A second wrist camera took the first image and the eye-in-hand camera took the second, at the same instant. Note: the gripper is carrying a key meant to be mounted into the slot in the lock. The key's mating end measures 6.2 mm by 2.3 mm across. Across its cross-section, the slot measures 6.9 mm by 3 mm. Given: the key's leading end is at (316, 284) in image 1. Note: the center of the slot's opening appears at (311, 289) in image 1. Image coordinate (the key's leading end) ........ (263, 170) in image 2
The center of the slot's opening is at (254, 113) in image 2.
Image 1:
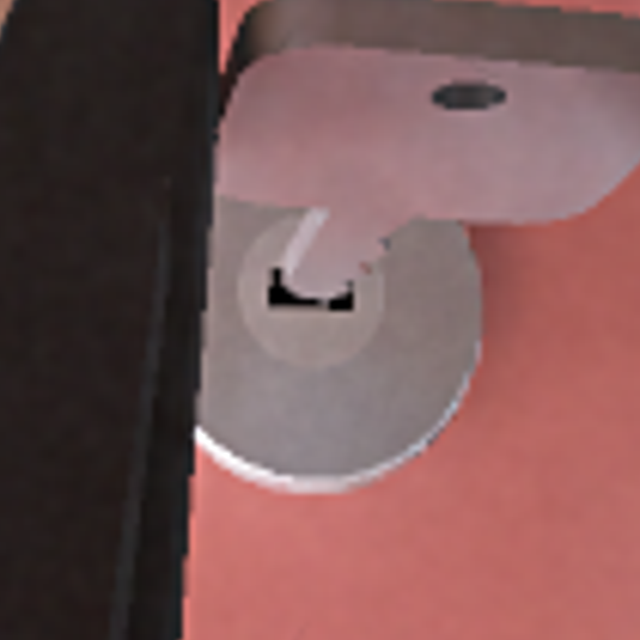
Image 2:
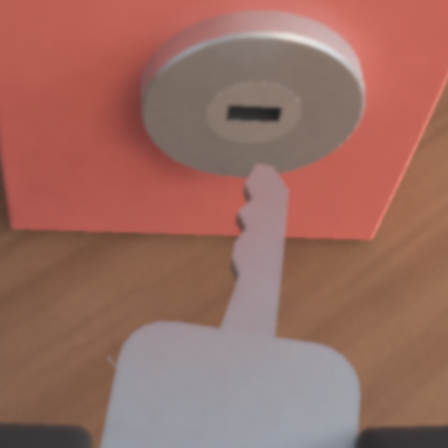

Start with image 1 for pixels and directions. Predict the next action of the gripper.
Tilt the key's rear end 9 degrees left, pivoting on its tip. Move the key 2.5 mm toward the top of the picture. Then push it straight in.
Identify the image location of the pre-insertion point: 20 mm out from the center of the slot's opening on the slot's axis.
(321, 211)
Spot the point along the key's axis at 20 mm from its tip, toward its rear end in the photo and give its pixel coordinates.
(375, 198)
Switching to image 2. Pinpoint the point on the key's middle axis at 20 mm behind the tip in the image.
(246, 322)
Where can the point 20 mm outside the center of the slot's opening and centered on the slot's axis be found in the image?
(265, 249)
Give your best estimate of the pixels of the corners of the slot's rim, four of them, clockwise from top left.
(228, 104), (282, 107), (278, 122), (225, 120)
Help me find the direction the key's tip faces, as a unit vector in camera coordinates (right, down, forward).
[0.19, -0.84, 0.52]
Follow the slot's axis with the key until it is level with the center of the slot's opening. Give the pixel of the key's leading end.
(256, 100)
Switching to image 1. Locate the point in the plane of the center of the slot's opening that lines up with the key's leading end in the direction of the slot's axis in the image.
(311, 321)
